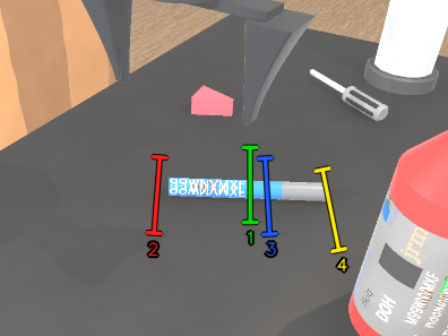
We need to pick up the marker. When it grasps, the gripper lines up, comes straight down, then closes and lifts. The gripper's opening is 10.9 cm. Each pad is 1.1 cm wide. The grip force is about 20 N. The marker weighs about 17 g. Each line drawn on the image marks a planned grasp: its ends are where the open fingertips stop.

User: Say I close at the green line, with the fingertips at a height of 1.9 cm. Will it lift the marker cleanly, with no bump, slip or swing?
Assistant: No
